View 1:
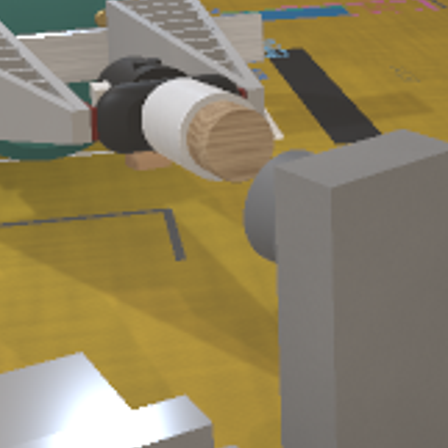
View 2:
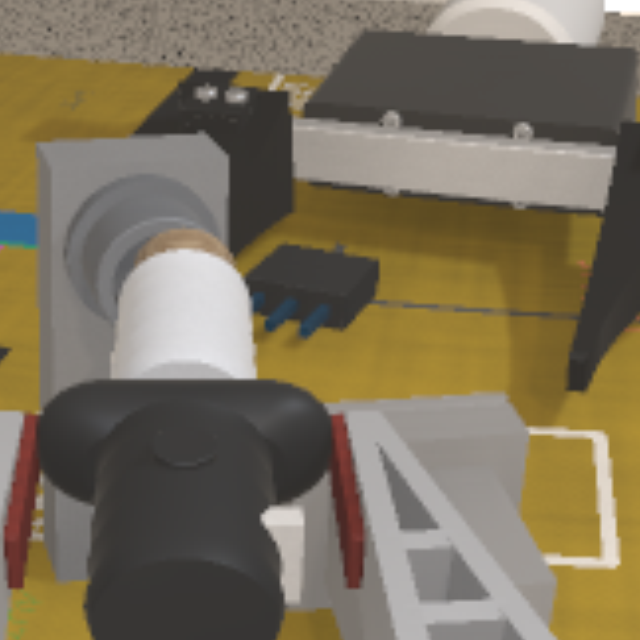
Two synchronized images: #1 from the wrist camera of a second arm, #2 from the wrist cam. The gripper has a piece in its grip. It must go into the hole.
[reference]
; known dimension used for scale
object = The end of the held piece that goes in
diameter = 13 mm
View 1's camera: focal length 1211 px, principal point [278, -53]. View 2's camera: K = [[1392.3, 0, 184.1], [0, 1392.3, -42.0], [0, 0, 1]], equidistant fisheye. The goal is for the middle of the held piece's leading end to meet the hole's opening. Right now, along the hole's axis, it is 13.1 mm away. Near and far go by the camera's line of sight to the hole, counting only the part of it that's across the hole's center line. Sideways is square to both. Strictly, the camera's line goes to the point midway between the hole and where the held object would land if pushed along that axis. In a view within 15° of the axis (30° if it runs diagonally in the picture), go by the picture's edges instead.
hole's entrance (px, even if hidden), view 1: [287, 204]
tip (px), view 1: [240, 145]
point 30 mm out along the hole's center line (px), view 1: [182, 160]
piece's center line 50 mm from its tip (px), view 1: [151, 104]
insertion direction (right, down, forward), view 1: [0.63, 0.10, -0.77]
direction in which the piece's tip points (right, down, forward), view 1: [0.40, 0.02, -0.92]
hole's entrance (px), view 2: [163, 281]
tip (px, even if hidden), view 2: [184, 271]
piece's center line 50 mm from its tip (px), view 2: [184, 515]
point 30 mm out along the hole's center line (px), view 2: [226, 376]
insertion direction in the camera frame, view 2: [-0.26, -0.16, 0.95]
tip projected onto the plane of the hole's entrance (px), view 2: [159, 236]
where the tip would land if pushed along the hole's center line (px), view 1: [289, 164]
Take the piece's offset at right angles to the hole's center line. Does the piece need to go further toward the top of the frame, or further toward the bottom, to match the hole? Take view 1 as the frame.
Further toward the bottom
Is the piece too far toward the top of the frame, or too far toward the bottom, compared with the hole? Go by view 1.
Too far toward the top
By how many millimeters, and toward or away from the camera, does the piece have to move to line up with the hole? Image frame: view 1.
2.9 mm away from the camera.
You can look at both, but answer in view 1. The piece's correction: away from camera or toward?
Away from the camera.
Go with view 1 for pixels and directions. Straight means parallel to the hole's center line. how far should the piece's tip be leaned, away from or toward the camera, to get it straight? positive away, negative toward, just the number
+16.1°
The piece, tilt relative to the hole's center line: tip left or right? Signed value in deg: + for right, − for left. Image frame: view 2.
15.0
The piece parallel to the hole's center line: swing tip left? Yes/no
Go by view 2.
yes
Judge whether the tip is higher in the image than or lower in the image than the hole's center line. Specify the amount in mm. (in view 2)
higher, 6.8 mm
